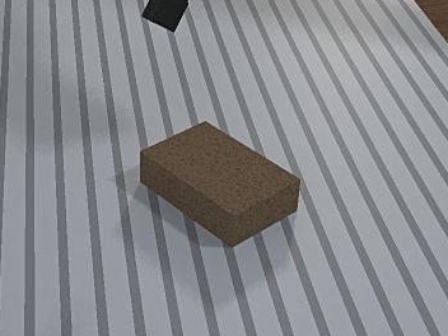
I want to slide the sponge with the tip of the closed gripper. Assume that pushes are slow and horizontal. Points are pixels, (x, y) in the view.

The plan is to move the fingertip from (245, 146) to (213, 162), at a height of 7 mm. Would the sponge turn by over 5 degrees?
Yes.

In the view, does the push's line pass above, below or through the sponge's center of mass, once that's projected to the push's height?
Above it

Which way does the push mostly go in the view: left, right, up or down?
left
